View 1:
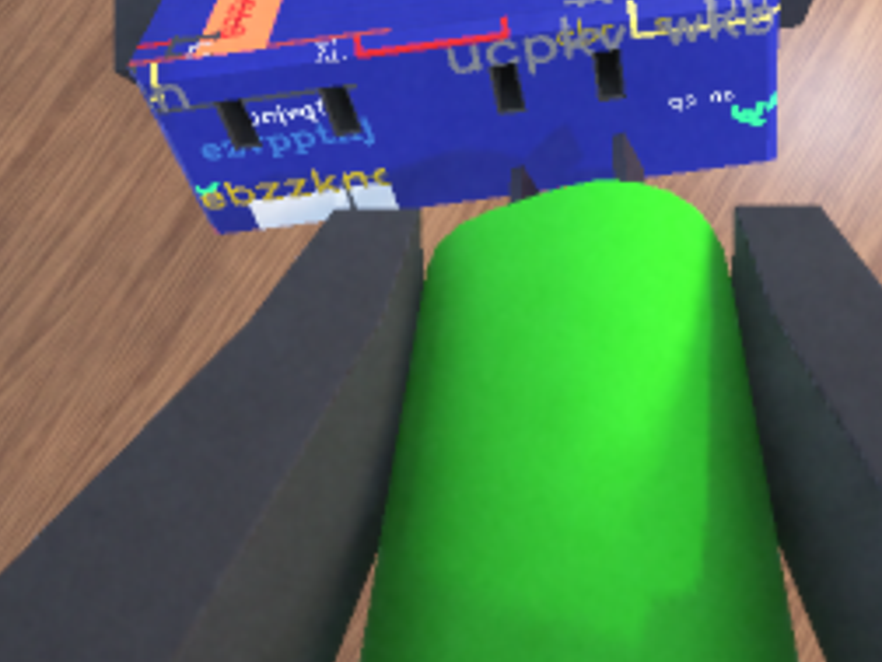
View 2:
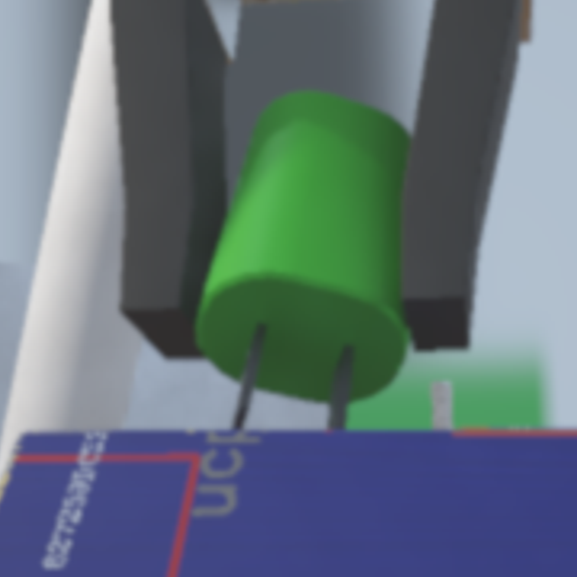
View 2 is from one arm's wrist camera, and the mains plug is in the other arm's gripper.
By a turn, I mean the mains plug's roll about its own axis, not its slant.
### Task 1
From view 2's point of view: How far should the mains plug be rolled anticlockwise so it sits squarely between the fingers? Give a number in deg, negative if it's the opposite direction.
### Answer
23

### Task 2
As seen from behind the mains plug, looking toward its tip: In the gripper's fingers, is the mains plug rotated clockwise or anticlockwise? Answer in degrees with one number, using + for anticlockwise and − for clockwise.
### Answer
23

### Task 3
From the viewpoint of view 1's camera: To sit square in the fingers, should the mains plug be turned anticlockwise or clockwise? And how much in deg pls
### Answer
23 degrees clockwise

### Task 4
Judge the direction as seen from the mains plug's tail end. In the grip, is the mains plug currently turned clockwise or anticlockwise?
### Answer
anticlockwise
